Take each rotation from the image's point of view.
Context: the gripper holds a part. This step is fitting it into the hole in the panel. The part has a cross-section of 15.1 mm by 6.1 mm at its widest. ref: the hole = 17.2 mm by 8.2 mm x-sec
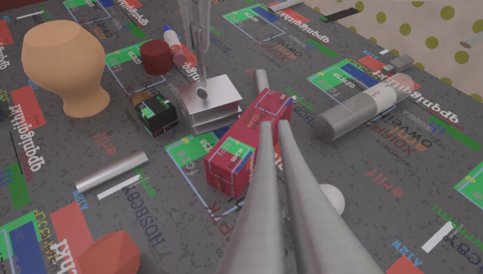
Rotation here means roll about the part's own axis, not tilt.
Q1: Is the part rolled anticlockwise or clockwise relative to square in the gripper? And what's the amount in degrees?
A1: anticlockwise, 21°

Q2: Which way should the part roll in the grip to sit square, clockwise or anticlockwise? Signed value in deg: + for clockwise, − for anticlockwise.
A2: 21
